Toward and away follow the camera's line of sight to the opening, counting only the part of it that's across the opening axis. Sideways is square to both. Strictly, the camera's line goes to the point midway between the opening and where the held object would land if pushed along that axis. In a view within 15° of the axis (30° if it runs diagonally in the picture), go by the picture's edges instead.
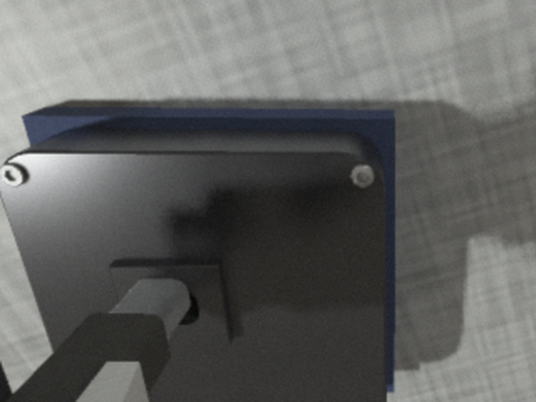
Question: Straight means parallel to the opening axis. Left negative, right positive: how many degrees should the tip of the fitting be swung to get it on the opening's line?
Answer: -2°
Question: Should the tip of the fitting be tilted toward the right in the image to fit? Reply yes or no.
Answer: no
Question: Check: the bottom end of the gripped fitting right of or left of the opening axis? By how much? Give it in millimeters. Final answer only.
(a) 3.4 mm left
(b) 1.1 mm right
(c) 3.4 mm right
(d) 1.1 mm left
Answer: a
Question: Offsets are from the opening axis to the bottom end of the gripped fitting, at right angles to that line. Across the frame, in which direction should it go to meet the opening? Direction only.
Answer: right
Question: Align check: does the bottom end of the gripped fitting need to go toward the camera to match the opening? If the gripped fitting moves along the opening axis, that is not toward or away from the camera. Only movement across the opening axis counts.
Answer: no
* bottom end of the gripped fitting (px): (163,295)
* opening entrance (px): (171,307)
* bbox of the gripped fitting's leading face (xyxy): [137, 278, 189, 311]
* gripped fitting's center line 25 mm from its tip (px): (124,345)
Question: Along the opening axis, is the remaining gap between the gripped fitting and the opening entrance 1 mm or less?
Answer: yes
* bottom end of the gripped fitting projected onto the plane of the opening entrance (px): (164,294)
